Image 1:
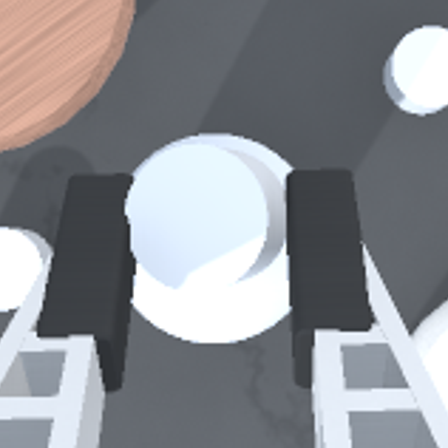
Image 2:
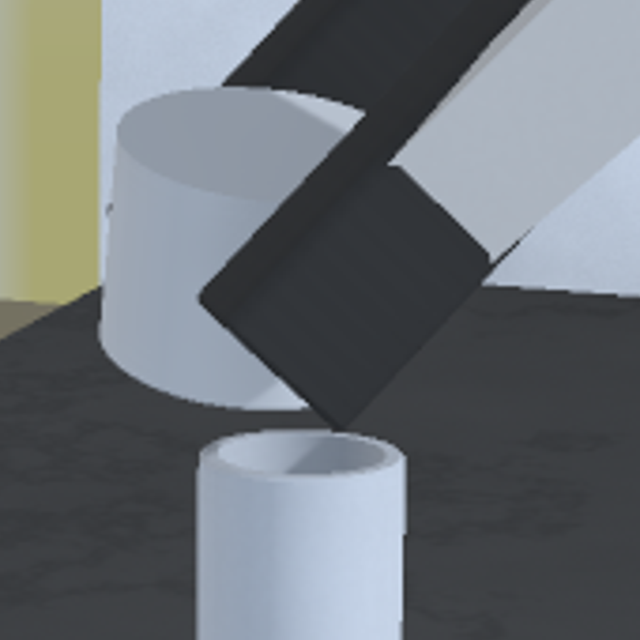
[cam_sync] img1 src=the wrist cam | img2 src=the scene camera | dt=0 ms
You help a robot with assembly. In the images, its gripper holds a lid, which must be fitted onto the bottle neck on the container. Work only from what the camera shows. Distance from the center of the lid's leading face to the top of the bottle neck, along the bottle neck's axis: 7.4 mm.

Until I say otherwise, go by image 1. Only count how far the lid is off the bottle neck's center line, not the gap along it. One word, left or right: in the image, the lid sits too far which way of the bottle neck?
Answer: right
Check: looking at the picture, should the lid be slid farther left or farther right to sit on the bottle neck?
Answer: Farther left
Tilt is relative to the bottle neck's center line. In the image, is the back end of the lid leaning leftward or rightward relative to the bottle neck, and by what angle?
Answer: Leftward, 13°
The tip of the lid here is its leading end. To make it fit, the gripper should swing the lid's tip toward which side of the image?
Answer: Left
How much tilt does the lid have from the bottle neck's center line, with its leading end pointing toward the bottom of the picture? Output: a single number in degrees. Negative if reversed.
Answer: -2
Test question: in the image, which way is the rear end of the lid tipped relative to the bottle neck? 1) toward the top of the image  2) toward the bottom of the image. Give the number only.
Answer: 2
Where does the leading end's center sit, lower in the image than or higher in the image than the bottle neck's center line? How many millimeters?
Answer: Higher, 3.7 mm
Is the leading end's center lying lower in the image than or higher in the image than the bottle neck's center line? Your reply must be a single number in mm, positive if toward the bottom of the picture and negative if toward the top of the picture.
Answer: -3.7
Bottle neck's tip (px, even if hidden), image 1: (205, 239)
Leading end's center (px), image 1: (224, 216)
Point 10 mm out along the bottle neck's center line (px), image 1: (202, 239)
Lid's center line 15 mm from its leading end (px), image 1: (197, 218)
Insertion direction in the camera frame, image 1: [-0.01, 0.06, 1.00]
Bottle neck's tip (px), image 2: (302, 453)
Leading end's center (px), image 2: (244, 348)
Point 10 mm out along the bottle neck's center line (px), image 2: (304, 322)
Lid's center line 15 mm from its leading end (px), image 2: (263, 163)
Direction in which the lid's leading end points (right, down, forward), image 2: [-0.12, 0.89, 0.44]
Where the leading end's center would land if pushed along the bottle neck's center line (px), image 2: (243, 444)
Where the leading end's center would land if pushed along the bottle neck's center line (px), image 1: (226, 217)
